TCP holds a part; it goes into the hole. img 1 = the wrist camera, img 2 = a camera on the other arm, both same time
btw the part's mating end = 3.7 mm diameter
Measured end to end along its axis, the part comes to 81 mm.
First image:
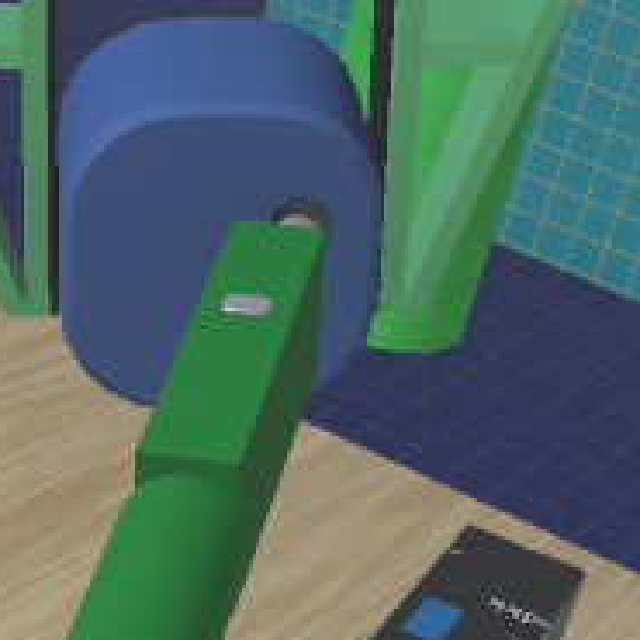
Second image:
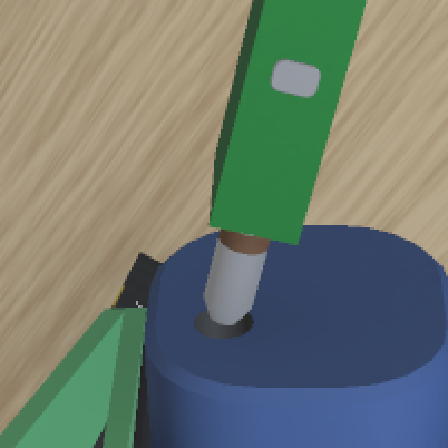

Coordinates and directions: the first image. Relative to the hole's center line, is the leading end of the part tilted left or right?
Right
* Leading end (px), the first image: (301, 230)
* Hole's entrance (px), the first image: (301, 226)
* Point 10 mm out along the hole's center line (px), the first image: (312, 290)
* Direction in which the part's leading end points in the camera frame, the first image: [0.24, -0.61, 0.76]
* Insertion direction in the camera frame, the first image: [-0.01, -0.62, 0.79]
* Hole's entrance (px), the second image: (223, 322)
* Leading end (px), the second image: (223, 316)
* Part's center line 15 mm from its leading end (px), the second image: (270, 139)
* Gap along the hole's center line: 0 mm
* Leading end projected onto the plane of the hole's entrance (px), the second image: (223, 321)
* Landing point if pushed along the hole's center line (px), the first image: (300, 228)
